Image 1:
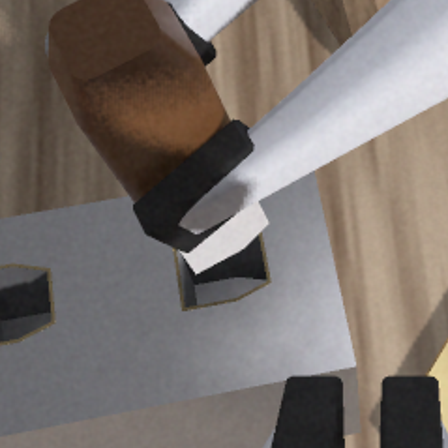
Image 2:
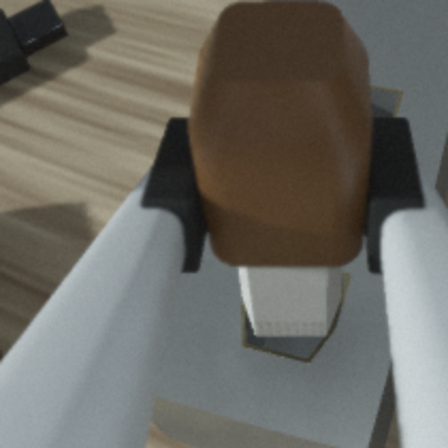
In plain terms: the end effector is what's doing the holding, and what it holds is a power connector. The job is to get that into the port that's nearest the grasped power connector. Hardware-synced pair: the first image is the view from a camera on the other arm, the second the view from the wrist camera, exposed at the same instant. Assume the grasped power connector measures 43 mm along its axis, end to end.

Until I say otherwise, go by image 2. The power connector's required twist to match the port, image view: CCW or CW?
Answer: CW

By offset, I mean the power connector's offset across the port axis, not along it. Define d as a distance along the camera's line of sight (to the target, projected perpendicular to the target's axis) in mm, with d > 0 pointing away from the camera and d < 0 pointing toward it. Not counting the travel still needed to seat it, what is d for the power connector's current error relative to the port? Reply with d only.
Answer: -2.1

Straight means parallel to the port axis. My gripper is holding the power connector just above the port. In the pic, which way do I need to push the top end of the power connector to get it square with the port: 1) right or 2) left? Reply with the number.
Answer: 2

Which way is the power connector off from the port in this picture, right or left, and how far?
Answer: Right, 0.8 mm

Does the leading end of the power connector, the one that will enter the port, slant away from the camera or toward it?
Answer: toward

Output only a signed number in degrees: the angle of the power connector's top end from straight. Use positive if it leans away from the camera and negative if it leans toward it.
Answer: 5

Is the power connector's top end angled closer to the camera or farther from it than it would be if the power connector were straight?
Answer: It's angled farther from the camera.
